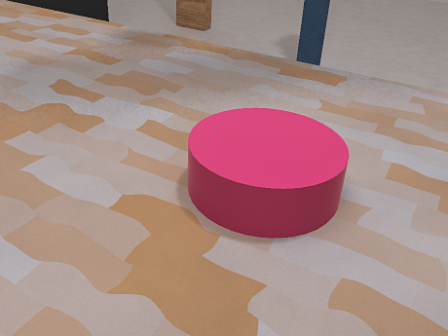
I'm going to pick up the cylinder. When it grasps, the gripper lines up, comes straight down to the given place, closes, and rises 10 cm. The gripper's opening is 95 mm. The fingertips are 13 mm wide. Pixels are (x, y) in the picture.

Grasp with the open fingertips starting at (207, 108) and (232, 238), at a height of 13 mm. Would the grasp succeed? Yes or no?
Yes
